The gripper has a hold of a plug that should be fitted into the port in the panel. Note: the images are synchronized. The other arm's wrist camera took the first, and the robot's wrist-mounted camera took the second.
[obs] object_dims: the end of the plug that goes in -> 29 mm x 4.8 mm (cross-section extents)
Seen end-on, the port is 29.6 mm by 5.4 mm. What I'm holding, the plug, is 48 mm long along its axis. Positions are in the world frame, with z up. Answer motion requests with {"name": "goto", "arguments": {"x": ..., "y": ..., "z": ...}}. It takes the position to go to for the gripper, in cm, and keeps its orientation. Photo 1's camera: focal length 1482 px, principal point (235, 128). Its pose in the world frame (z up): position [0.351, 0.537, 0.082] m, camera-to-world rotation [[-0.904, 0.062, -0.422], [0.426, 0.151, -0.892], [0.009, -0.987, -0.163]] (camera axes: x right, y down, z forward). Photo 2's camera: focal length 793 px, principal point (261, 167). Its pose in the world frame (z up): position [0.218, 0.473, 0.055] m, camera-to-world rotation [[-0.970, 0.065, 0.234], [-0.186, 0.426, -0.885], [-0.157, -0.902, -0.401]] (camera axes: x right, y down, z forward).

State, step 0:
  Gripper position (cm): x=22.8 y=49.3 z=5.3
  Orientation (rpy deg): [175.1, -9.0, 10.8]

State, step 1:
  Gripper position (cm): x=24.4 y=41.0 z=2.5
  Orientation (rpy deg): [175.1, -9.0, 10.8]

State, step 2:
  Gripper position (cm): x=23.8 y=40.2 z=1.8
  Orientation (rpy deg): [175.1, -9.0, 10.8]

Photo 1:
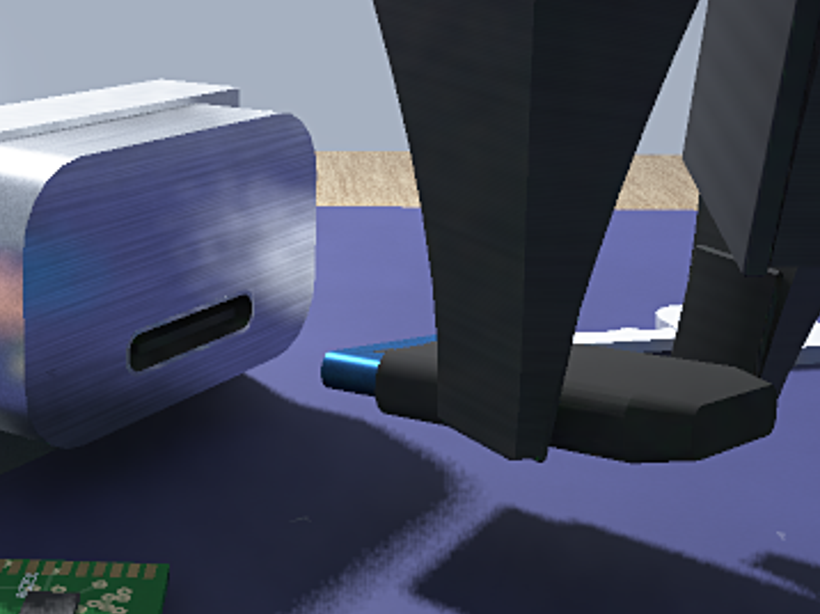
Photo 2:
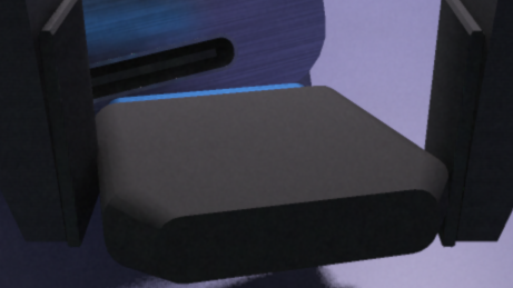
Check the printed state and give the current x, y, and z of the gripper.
x=23.8 y=40.2 z=1.8
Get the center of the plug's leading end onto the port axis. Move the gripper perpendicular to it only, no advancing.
{"name": "goto", "arguments": {"x": 24.0, "y": 40.3, "z": 1.7}}
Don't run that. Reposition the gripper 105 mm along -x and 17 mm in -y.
{"name": "goto", "arguments": {"x": 13.3, "y": 38.5, "z": 1.8}}
